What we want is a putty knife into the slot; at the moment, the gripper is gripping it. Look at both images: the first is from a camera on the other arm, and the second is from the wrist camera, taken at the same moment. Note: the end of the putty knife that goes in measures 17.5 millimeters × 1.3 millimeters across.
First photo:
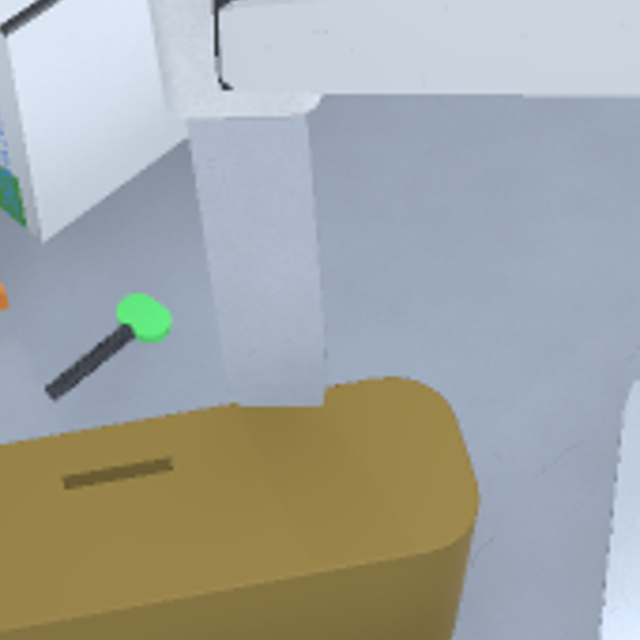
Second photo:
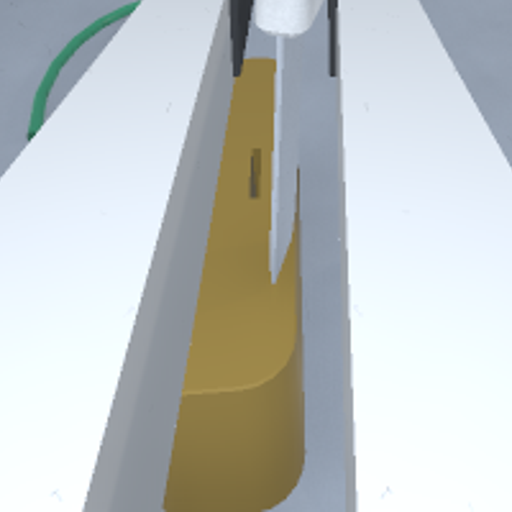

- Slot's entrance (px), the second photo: [255, 172]
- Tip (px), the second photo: [282, 260]
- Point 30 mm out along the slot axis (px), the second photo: [247, 83]
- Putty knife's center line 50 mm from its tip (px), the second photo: [289, 79]
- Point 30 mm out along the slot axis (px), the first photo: [101, 364]
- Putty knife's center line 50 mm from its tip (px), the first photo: [254, 185]
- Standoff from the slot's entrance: 0.001 m
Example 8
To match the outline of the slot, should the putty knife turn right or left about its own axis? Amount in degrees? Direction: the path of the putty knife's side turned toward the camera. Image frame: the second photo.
Right, 16°
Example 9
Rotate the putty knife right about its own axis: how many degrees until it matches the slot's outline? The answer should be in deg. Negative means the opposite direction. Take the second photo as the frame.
+16
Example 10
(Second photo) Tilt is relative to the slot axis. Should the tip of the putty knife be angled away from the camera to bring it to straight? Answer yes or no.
yes
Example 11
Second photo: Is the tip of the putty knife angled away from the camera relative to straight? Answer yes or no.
no
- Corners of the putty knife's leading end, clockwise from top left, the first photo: [240, 403], [322, 403], [322, 406], [239, 406]
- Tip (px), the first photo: [280, 405]
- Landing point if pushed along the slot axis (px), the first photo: [280, 407]
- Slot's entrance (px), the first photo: [117, 473]
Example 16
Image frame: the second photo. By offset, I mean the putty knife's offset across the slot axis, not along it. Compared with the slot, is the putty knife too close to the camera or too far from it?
Too close
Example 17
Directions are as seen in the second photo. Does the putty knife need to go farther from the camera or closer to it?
Farther from the camera, by 31 mm.
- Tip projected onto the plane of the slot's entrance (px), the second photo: [282, 262]
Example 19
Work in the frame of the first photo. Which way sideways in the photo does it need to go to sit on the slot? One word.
left
